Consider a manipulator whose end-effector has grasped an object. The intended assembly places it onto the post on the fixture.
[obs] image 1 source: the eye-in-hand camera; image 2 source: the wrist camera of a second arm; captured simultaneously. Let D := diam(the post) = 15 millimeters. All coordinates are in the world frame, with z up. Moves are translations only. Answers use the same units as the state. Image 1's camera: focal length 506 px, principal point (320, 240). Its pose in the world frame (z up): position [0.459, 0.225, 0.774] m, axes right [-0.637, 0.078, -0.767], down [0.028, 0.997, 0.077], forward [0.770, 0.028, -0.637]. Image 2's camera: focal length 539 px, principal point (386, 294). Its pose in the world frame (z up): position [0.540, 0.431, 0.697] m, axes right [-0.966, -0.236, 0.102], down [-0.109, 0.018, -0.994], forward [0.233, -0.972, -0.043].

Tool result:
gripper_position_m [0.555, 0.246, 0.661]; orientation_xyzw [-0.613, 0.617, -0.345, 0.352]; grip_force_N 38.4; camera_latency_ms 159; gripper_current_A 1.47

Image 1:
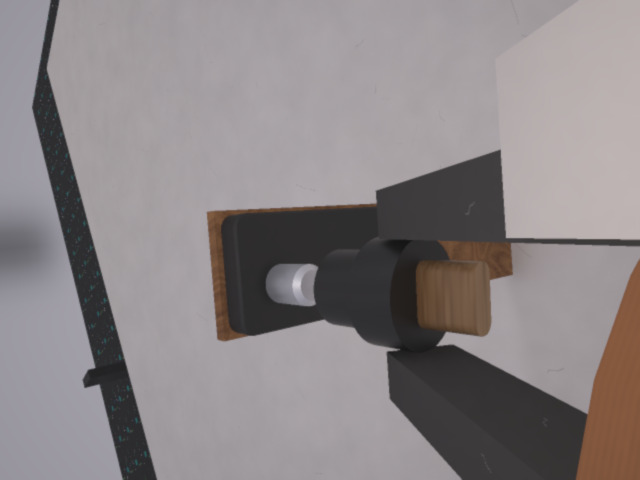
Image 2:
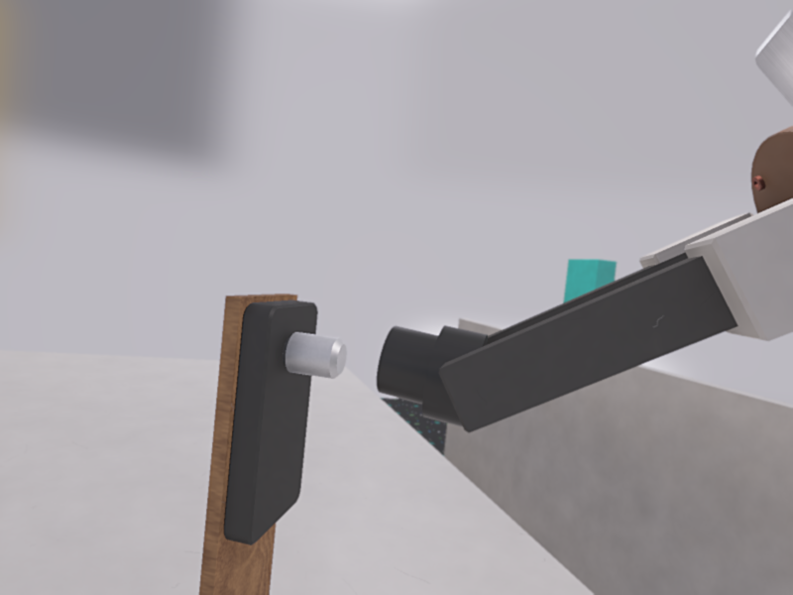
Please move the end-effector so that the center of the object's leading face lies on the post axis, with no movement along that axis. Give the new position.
[0.555, 0.246, 0.659]
